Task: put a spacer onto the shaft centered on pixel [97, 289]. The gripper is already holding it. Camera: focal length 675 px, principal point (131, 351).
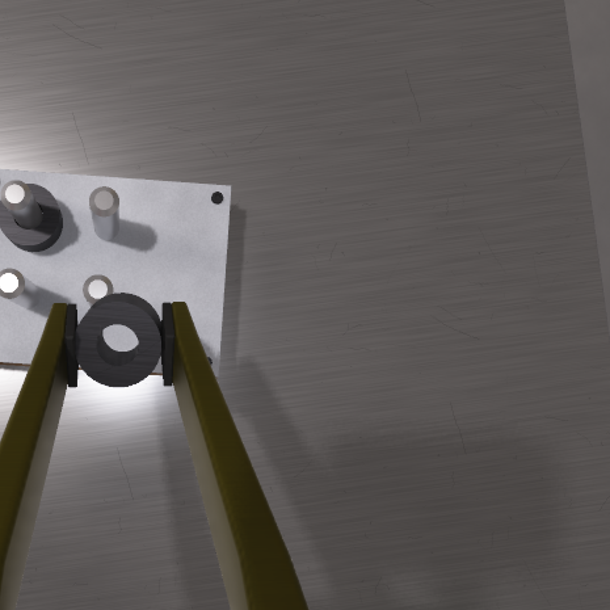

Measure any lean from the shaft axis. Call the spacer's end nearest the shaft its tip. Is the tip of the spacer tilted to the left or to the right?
The tip is tilted to the right.

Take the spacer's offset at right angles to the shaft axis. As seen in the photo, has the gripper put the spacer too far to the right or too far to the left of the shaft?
It has put it too far to the right.

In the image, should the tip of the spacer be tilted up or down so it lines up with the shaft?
down

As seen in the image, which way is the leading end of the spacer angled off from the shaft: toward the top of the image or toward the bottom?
top

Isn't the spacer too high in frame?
No

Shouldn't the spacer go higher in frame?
Yes

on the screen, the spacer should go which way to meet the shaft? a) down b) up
b
